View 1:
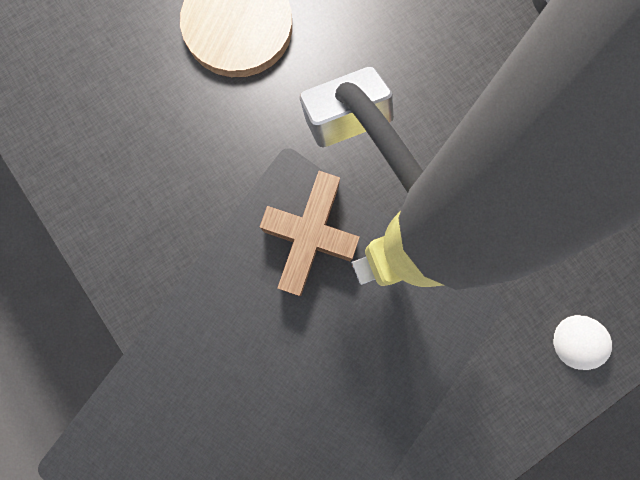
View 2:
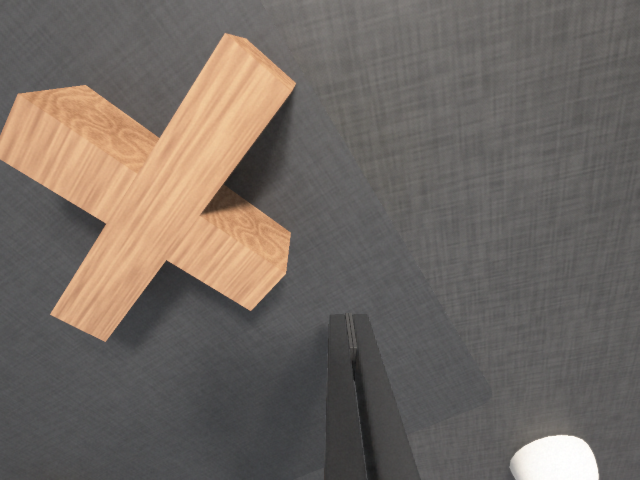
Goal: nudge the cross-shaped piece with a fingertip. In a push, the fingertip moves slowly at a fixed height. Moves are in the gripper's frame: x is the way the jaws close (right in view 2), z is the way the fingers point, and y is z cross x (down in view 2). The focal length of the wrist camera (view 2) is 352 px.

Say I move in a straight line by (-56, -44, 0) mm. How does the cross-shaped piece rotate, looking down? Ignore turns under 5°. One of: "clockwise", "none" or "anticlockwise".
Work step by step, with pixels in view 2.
The push goes from (347, 329) to (196, 235).
In view 2, it goes mostly left.
The center of mass is at (170, 201). Projected to the push's height, it's at (161, 210).
The push's line passes through the center of mass.
Pushing left, through the center of mass, slides it with almost no turn.
Answer: none

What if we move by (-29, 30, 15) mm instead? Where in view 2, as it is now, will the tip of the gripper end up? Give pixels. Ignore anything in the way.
(284, 356)

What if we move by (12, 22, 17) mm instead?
(367, 341)

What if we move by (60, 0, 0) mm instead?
(490, 327)

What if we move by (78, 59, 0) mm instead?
(499, 419)

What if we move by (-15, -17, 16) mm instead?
(311, 274)

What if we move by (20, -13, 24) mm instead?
(387, 271)
